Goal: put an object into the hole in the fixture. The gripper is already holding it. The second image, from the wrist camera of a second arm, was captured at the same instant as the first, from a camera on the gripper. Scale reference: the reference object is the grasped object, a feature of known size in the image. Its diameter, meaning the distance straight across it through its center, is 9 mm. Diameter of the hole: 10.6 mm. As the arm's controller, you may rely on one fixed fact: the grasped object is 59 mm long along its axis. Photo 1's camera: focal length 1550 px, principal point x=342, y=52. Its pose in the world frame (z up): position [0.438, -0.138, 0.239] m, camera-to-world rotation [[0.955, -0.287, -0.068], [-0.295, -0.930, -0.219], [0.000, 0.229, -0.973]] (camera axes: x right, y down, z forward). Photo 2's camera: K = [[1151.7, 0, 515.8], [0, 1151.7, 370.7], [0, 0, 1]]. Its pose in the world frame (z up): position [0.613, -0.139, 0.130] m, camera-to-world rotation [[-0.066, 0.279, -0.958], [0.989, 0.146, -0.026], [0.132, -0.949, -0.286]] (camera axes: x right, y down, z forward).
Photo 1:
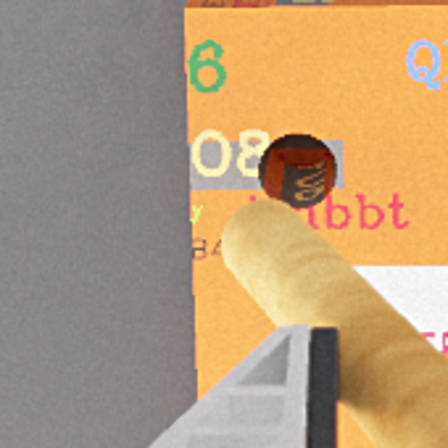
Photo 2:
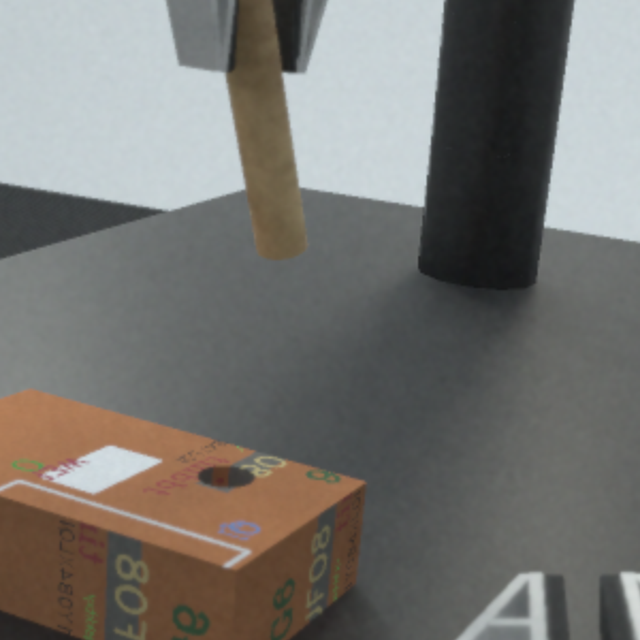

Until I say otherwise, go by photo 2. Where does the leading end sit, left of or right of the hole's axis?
right
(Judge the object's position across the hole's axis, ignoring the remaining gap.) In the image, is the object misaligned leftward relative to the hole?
No
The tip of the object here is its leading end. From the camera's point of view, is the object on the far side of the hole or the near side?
The near side
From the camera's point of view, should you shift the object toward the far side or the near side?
The far side
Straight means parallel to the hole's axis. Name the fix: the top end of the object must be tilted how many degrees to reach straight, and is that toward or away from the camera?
18 degrees away from the camera
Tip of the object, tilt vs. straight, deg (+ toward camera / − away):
-18°
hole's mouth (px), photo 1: x=297, y=171
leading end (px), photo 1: x=262, y=240
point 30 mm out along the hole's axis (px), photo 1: x=290, y=251
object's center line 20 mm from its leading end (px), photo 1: x=331, y=314
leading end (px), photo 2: x=282, y=247
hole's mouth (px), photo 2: x=226, y=476
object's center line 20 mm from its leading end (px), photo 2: x=265, y=143
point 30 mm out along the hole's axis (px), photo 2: x=236, y=324
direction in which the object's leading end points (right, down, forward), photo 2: [0.02, 0.81, 0.59]
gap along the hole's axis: 45.3 mm
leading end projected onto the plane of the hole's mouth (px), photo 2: x=264, y=482
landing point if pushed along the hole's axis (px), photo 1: x=280, y=121
